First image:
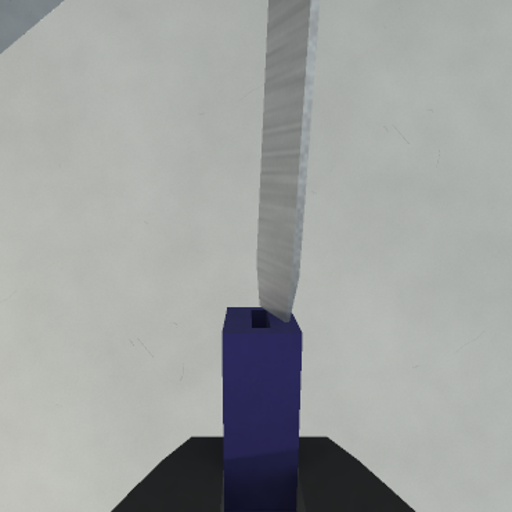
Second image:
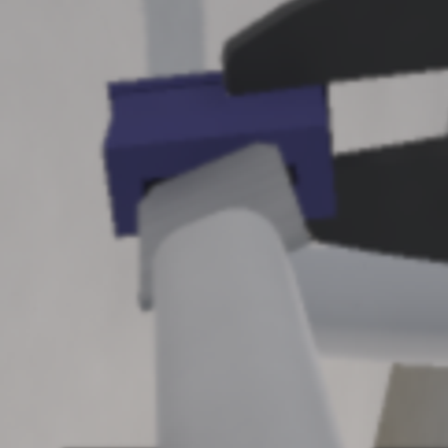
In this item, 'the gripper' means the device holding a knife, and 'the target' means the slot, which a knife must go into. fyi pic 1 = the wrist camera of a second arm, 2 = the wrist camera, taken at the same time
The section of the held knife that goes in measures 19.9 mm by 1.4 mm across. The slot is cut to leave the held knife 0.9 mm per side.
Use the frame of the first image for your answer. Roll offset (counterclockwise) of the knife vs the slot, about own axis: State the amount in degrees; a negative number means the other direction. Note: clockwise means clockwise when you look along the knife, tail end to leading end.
16.1
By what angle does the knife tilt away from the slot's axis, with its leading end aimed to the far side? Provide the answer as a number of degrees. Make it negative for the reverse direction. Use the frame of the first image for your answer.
3.2
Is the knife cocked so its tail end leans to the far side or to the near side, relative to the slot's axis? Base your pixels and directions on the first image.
Near side
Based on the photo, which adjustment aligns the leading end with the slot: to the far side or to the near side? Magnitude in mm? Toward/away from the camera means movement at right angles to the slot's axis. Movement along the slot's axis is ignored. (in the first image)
1.5 mm to the near side
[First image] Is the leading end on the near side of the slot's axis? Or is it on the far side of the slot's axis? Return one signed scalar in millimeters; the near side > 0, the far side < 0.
-1.5
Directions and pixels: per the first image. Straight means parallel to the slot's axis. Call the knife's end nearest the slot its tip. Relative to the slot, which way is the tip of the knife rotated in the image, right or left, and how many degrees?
Left, 2.4 degrees
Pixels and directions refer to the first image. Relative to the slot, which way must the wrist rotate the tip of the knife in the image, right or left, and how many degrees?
Right, 2.4 degrees
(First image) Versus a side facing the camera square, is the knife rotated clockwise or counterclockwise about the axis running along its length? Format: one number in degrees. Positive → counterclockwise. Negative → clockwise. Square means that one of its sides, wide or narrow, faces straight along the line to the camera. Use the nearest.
19.2
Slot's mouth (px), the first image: (259, 318)
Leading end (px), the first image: (273, 313)
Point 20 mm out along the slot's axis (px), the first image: (261, 201)
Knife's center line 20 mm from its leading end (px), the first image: (280, 197)
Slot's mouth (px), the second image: (219, 182)
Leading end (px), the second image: (207, 167)
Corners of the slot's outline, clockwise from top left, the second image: (141, 179), (296, 163), (298, 185), (144, 201)
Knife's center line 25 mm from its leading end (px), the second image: (214, 213)
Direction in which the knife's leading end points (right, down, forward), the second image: [-0.05, -0.42, 0.90]
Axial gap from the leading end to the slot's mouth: 0.7 mm
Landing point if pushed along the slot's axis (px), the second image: (207, 165)
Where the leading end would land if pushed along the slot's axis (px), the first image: (273, 317)
